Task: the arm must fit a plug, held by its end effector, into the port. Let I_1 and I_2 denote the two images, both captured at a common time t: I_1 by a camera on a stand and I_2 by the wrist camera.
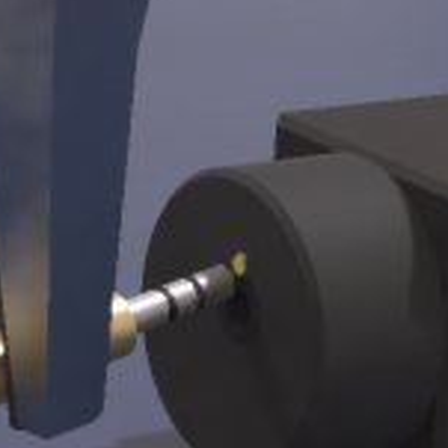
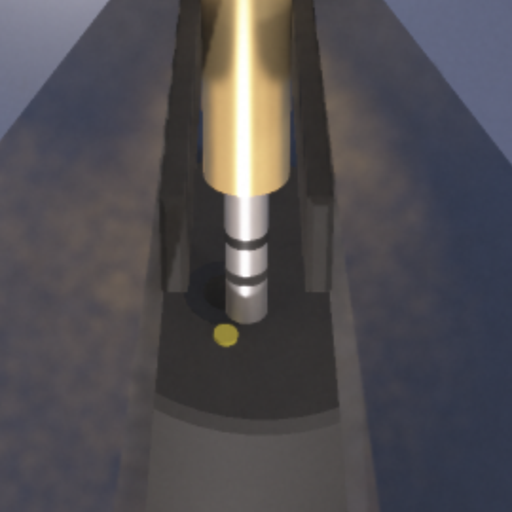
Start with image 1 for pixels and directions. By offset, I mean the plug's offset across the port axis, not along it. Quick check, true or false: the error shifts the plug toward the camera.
False

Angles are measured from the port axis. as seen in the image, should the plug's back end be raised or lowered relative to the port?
it should be raised.

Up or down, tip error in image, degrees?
Up 11°

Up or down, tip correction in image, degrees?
Down 11°

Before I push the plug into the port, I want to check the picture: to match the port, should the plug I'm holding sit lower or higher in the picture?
lower

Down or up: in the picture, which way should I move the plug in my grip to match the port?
down
